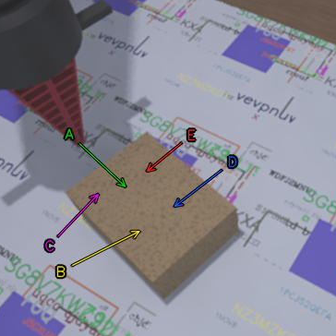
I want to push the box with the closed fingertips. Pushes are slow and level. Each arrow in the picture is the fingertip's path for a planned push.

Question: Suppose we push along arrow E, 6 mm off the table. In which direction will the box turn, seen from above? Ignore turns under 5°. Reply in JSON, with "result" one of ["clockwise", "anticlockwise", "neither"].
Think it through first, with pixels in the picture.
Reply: The push goes from (181, 143) to (147, 171).
In the picture, it goes mostly left.
The center of mass is at (154, 212). Projected to the push's height, it's at (158, 220).
The push's line passes above the center of mass.
Pushing left, above the center of mass, turns it counterclockwise.
Answer: {"result": "anticlockwise"}
